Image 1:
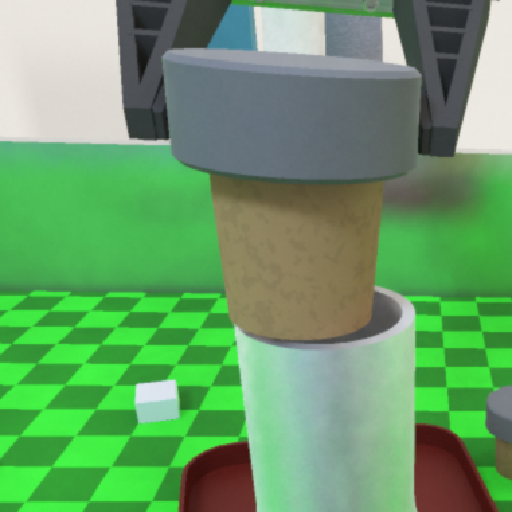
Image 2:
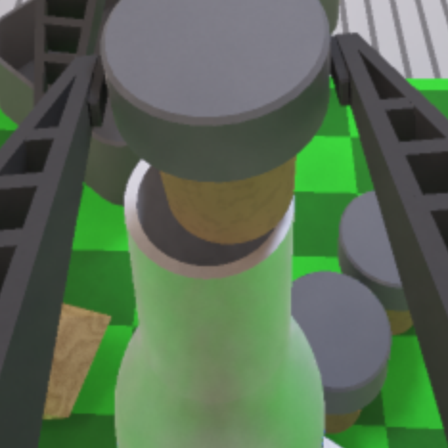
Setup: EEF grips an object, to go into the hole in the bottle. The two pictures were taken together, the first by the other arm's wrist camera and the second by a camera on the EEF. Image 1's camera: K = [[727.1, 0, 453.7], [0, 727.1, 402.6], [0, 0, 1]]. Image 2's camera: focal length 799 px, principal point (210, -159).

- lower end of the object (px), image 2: (230, 183)
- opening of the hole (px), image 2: (208, 197)
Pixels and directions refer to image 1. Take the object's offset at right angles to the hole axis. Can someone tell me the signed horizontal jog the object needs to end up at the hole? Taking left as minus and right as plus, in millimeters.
+5 mm
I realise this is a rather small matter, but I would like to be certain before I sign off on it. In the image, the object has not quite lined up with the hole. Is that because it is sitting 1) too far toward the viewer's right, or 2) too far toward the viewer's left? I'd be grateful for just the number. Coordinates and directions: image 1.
2
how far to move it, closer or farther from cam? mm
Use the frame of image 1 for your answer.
farther, 2 mm
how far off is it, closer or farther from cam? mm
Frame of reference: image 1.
closer, 2 mm
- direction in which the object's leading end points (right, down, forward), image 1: [-0.08, 0.88, 0.46]
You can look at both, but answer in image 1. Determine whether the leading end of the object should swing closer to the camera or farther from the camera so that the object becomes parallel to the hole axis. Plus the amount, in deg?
1.5 degrees farther
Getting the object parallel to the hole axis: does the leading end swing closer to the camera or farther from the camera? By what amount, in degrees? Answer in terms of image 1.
1.5 degrees farther
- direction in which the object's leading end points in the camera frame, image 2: [0.08, 0.85, 0.51]
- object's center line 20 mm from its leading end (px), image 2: (223, 121)
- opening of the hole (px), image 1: (325, 311)
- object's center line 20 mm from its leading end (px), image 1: (299, 212)
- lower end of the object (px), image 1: (301, 312)
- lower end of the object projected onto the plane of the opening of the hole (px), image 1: (301, 317)
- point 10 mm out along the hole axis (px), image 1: (323, 264)
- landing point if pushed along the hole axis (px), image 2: (230, 186)
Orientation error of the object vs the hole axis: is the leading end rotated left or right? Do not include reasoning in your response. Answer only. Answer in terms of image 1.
left
